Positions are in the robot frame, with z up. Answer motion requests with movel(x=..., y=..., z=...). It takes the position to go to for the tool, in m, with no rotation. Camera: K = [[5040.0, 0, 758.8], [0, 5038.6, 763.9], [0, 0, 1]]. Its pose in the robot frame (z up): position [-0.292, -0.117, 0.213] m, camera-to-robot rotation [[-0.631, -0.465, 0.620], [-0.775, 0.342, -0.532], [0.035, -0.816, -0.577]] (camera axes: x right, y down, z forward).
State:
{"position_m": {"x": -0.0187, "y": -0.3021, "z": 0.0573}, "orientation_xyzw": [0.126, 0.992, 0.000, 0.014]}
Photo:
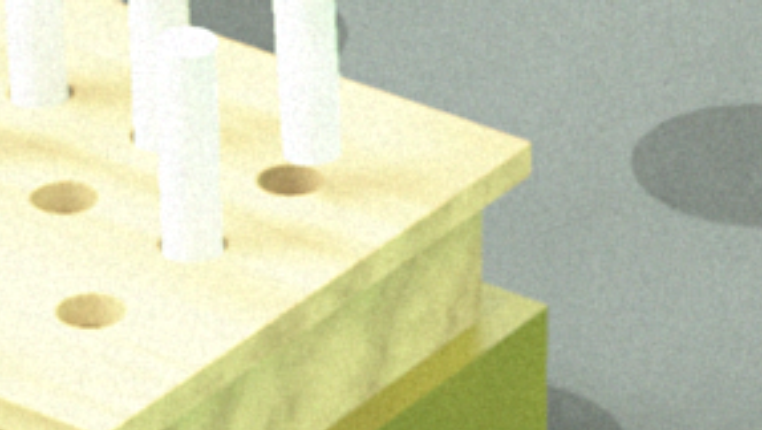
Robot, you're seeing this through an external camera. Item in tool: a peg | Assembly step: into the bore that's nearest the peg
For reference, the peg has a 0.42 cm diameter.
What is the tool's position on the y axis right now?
-0.3021

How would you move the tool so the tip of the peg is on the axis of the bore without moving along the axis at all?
movel(x=-0.0167, y=-0.3014, z=0.0573)

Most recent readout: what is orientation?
[0.126, 0.992, 0.000, 0.014]

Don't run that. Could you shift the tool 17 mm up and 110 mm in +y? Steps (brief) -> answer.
Now at {"x": -0.0187, "y": -0.3021, "z": 0.0573}
Move by {"x": 0.0000, "y": 0.1100, "z": 0.0170}
x: -0.0187 + 0.0000 = -0.0187
y: -0.3021 + 0.1100 = -0.1921
z: 0.0573 + 0.0170 = 0.0743
So: movel(x=-0.0187, y=-0.1921, z=0.0743)
